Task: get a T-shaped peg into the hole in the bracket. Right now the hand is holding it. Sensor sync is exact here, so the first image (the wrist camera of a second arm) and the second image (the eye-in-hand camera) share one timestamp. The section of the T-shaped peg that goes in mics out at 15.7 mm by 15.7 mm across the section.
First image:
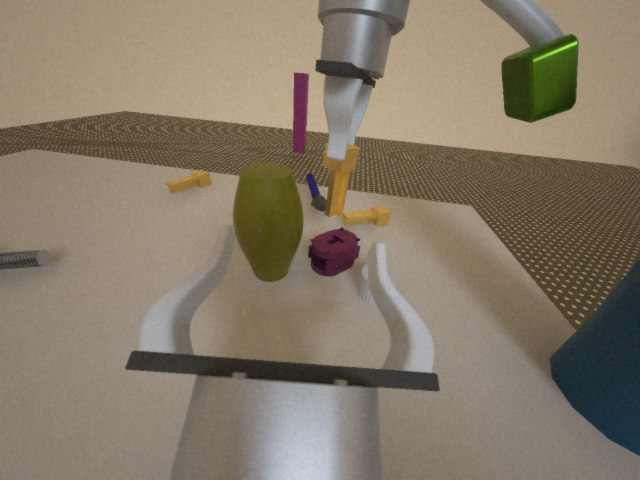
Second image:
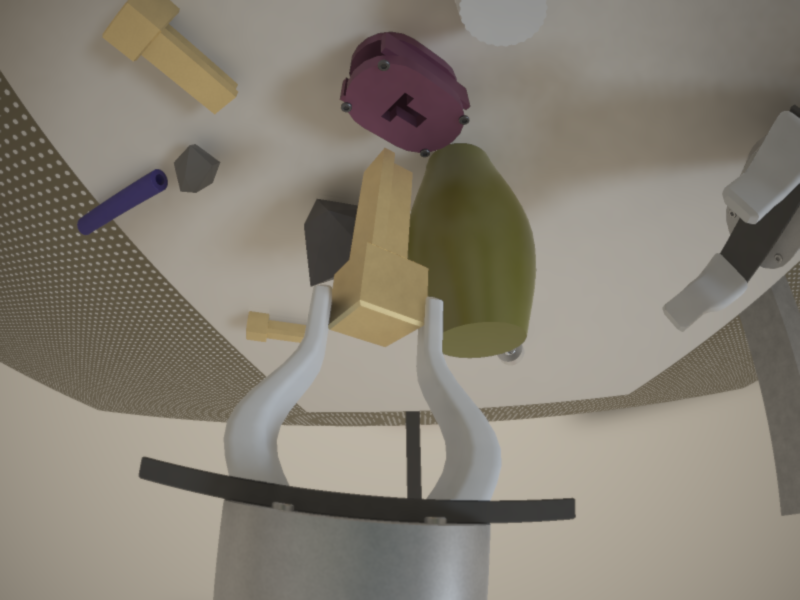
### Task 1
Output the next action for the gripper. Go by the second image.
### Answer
Swing the T-shaped peg's back end 4° to the right, pivoting on its leading end. Turn it 5° clockwise, as seen from its back end. Move the T-shaped peg 7.0 mm to the right and 6.6 mm nearer to the camera. Then slide it straight in.
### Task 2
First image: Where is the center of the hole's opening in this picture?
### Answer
[334, 240]
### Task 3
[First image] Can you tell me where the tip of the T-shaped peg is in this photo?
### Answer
[332, 214]
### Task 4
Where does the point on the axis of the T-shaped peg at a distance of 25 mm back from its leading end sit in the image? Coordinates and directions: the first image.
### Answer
[335, 191]
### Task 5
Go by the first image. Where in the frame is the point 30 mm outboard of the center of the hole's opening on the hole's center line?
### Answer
[337, 216]
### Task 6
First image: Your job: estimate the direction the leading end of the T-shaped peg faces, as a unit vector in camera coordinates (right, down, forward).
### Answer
[-0.11, 0.86, 0.50]
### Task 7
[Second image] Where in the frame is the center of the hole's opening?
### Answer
[407, 114]
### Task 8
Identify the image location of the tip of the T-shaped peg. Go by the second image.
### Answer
[391, 168]
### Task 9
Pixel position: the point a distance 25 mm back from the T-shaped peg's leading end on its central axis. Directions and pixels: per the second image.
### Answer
[385, 216]
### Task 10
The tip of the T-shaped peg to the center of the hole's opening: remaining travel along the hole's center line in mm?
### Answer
27.3 mm
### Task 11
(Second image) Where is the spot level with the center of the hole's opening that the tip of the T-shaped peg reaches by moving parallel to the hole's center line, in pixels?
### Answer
[391, 126]
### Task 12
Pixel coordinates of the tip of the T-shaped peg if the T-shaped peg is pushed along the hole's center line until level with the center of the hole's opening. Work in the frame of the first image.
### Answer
[329, 236]
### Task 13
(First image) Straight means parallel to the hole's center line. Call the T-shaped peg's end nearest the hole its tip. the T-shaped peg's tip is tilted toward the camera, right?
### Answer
yes
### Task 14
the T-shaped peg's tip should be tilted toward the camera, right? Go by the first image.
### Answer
no
